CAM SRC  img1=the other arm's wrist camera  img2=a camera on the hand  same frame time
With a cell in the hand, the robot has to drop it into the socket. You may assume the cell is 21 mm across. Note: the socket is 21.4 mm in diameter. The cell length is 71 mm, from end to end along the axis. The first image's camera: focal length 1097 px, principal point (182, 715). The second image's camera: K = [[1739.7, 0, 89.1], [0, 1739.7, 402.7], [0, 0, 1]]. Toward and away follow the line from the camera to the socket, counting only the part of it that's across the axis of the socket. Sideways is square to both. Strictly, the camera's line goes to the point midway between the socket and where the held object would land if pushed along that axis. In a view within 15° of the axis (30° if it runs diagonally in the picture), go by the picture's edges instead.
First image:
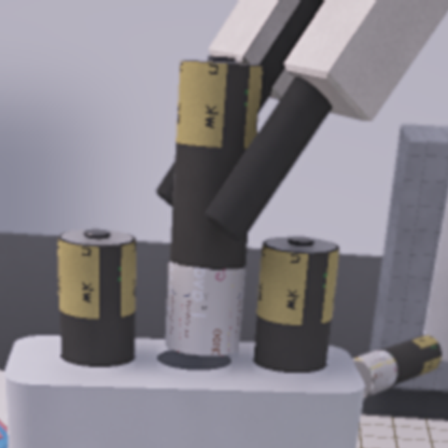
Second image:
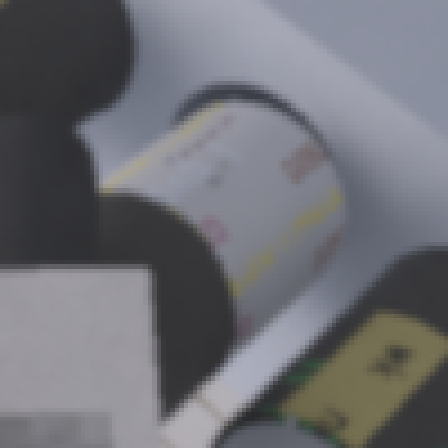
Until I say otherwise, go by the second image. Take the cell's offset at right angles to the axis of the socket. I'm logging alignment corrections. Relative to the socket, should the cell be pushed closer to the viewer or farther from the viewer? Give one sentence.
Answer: It should be pushed farther from the viewer.
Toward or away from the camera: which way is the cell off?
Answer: Toward the camera
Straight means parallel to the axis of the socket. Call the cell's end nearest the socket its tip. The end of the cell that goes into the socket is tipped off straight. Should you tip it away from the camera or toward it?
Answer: toward
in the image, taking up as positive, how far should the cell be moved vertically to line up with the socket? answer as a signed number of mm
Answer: +2 mm
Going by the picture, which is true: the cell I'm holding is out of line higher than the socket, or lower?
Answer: lower
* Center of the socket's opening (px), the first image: (194, 359)
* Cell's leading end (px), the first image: (201, 348)
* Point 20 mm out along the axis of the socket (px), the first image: (197, 285)
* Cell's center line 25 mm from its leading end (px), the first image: (208, 253)
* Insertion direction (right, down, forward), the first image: [-0.04, 0.82, 0.57]
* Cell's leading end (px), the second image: (255, 197)
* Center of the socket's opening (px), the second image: (252, 178)
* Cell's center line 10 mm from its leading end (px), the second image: (206, 237)
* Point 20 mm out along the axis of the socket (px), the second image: (142, 266)
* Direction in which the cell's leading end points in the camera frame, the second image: [0.55, -0.48, 0.69]
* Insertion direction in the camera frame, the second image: [0.59, -0.51, 0.63]
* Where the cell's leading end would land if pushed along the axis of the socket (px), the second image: (270, 185)
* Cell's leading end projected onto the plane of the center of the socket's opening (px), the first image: (201, 358)
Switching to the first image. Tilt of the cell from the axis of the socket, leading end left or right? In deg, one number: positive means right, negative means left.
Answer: -1
